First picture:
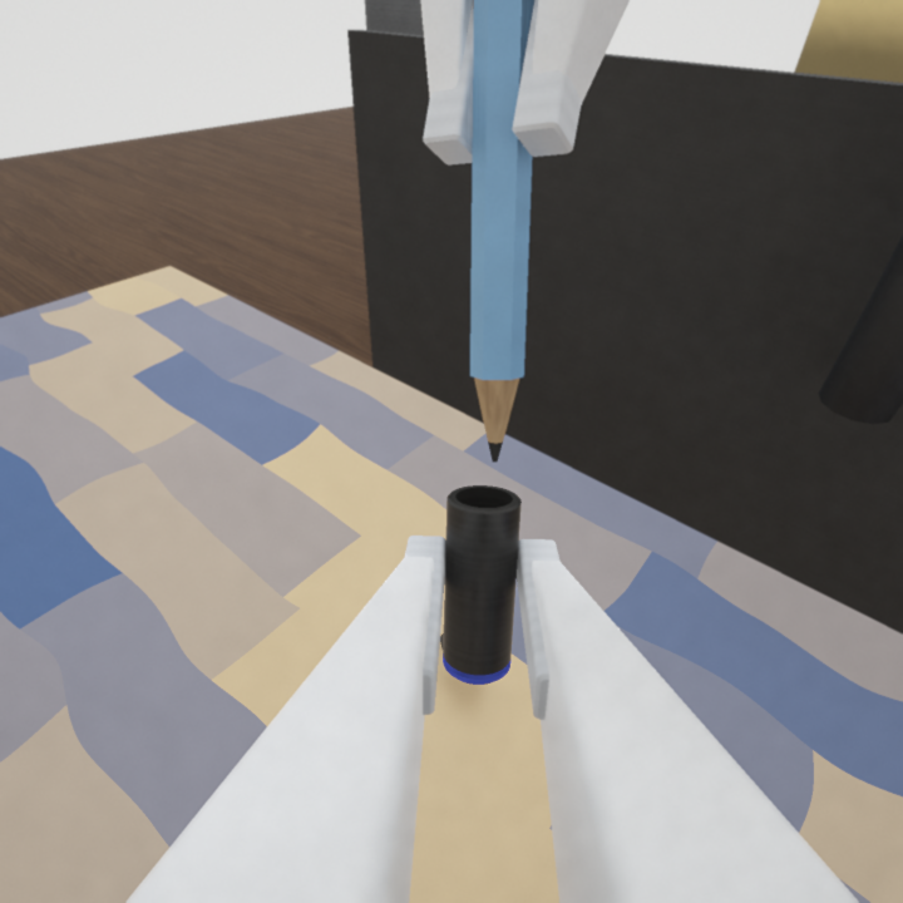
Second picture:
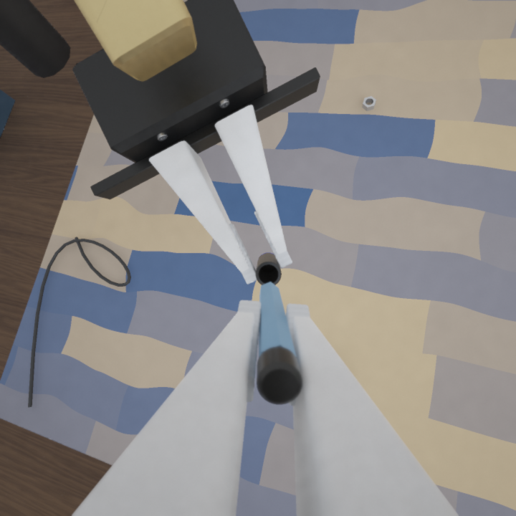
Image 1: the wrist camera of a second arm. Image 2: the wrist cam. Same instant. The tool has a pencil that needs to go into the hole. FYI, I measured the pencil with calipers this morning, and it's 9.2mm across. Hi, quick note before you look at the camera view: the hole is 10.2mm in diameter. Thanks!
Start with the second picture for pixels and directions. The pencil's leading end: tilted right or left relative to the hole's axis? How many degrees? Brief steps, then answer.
Leading end at (268, 284)
50 mm back along its center line: (272, 317)
If it were straight, that would be at (268, 319)
The difference has a component of 3.1 px right
At about 3.02 px/mm, that's 3.1 / 3.02 = 1.0 mm
Its tail end leans asin(1.0 / 50) = 1° that way, so its leading end points left
Answer: 1° left

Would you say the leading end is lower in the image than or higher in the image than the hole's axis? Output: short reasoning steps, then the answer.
Leading end at (268, 284), hole at (268, 274)
Gap along the axis ≈ 5.7 mm
Pushed straight in, it lands at (268, 281)
Its miss has a component of 7.3 px down in the image
Scale that way ≈ 1.93 px/mm
Offset = 7.3 / 1.93 = 3.8 mm
Answer: Lower

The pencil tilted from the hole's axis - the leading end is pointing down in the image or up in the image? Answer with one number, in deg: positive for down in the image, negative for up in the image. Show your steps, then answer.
Leading end at (268, 284)
50 mm back along its center line: (272, 317)
If it were straight, that would be at (268, 319)
The difference has a component of 2.4 px up in the image
At about 2.9 px/mm, that's 2.4 / 2.9 = 0.8 mm
Its tail end leans asin(0.8 / 50) = 1° that way, so its leading end points down in the image
Answer: 1
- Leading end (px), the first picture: (494, 461)
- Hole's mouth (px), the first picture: (484, 497)
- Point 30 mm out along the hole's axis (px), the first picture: (492, 324)
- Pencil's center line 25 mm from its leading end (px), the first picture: (498, 319)
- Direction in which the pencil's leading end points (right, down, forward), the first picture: [0.00, 0.96, 0.29]
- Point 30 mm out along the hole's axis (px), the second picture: (268, 289)
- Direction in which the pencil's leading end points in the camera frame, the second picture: [0.01, -0.13, 0.99]
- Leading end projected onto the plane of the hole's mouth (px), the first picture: (493, 491)

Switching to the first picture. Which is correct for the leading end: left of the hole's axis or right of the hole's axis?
Right

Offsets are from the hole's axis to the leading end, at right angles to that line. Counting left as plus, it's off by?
-1.6 mm

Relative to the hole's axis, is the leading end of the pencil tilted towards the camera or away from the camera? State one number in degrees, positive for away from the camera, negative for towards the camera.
0
